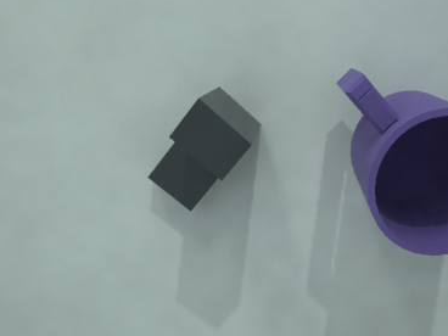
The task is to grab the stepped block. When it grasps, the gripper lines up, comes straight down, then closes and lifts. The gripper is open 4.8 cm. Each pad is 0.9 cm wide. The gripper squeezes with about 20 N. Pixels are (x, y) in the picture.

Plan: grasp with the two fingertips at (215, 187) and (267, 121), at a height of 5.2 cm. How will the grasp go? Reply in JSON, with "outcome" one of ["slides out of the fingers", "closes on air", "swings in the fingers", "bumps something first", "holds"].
{"outcome": "holds"}
